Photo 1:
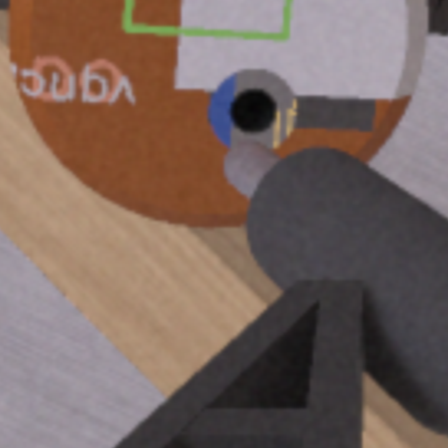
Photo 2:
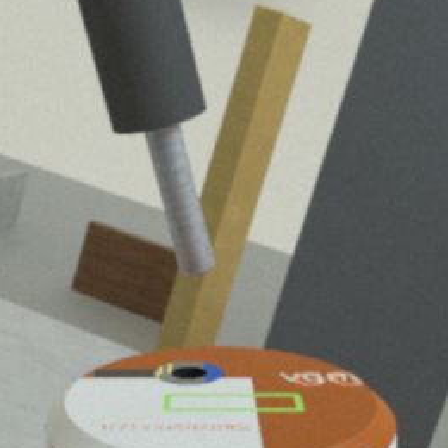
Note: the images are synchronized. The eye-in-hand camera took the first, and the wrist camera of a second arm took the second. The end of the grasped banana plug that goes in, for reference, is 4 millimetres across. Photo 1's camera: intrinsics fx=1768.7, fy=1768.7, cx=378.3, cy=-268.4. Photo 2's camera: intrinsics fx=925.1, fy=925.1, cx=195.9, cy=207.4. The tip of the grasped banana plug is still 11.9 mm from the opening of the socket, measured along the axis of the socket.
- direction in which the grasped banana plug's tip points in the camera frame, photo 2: [0.23, 0.93, 0.29]
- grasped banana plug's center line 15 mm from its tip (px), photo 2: [166, 145]
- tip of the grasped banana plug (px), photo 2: [198, 271]
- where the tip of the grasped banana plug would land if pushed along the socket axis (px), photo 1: [240, 115]
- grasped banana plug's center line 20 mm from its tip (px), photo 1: [324, 226]
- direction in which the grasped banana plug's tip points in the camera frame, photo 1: [-0.35, 0.00, 0.94]
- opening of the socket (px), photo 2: [188, 373]
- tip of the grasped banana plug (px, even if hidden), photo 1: [245, 162]
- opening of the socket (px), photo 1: [253, 111]
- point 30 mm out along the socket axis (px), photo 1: [271, 247]
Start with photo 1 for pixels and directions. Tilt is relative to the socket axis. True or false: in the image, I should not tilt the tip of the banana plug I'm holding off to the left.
True
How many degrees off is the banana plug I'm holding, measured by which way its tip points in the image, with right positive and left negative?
-15°
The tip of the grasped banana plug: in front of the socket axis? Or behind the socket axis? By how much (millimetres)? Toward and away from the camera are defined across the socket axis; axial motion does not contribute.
0.2 mm behind
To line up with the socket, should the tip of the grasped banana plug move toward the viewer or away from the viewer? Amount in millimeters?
0.2 mm toward
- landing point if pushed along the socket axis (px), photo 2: [198, 371]
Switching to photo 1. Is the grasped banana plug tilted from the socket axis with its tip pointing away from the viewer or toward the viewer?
away
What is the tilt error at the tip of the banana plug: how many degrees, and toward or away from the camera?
5° away from the camera
